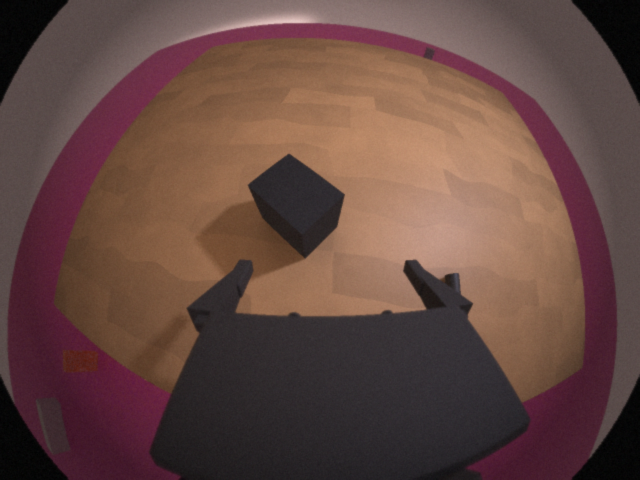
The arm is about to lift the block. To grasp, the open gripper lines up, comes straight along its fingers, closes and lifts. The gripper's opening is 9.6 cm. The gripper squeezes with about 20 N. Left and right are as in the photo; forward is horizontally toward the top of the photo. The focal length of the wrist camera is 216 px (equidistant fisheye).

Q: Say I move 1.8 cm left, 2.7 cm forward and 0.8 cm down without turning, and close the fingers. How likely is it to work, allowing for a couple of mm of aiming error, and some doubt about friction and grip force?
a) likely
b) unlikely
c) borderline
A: b

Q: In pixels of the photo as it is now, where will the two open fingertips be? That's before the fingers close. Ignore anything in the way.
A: (235, 231) and (370, 231)
